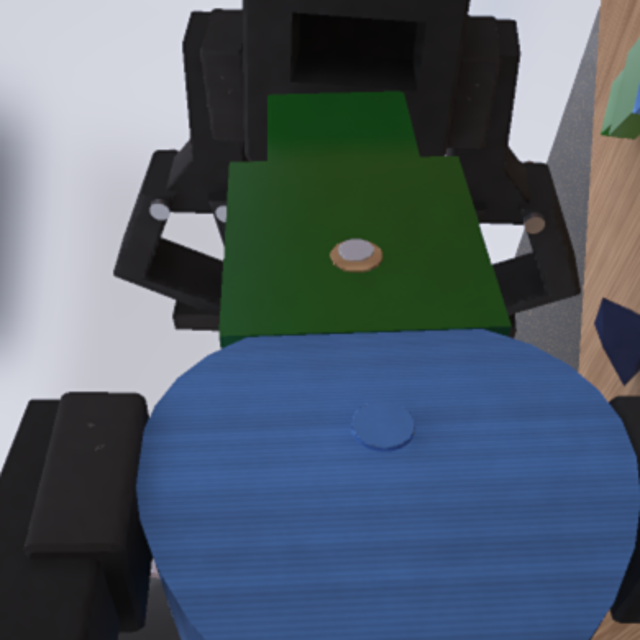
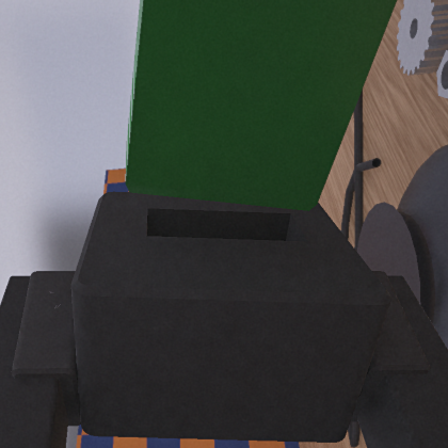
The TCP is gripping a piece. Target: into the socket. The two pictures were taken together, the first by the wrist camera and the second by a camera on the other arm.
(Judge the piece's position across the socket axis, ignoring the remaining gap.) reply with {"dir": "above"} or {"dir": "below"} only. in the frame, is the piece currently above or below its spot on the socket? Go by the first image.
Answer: {"dir": "below"}
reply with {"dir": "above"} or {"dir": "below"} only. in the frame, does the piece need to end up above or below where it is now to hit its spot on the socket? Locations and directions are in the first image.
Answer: {"dir": "above"}
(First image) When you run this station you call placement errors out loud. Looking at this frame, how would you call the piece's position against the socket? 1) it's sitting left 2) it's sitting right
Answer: 1
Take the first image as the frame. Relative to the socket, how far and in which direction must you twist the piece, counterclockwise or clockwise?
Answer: Twist it 3° clockwise.
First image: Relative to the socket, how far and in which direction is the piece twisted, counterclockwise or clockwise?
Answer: It's twisted 3° counterclockwise.
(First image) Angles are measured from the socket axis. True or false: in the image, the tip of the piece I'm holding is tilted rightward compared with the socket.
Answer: False
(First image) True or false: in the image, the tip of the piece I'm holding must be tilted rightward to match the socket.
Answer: True
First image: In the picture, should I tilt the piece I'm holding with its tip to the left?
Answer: No
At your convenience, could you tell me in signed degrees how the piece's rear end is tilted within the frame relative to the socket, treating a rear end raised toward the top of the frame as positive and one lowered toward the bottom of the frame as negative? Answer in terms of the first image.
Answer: -9°
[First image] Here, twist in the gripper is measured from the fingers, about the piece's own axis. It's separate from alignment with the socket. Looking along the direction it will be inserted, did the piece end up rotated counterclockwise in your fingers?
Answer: Yes
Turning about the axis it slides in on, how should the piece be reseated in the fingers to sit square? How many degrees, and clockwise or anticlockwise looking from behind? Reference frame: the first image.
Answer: 3 degrees clockwise
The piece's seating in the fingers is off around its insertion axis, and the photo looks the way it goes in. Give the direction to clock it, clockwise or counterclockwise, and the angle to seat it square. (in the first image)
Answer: clockwise, 3°
